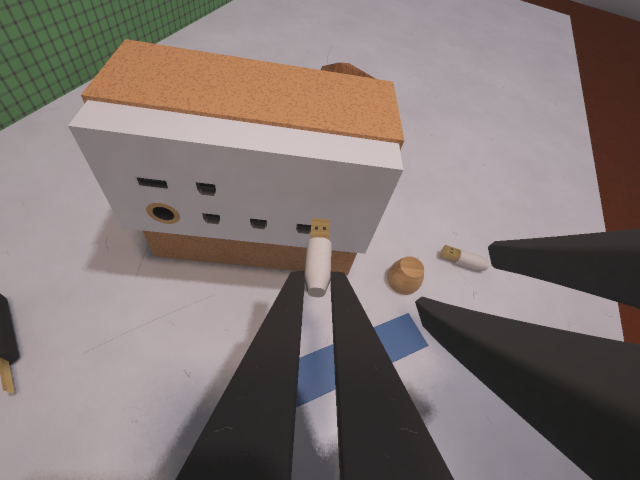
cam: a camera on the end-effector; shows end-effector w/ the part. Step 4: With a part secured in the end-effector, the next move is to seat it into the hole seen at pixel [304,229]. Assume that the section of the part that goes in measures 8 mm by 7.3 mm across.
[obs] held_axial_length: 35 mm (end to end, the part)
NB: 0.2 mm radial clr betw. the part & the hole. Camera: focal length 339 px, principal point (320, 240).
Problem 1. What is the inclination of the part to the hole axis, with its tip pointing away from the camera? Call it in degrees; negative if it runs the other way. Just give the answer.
2
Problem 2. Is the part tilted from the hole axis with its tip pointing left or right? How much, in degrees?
2° right
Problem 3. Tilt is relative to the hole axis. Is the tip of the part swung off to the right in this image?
Yes.
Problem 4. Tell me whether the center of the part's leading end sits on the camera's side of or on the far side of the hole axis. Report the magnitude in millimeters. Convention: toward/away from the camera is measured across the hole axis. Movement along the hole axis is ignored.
18.4 mm to the camera's side
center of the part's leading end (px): (320, 223)
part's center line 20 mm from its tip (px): (318, 260)
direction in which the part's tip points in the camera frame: [0.05, -0.79, 0.61]
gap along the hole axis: 10.8 mm
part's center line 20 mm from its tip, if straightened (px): (319, 261)
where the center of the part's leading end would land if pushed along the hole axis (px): (321, 205)
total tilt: 2°
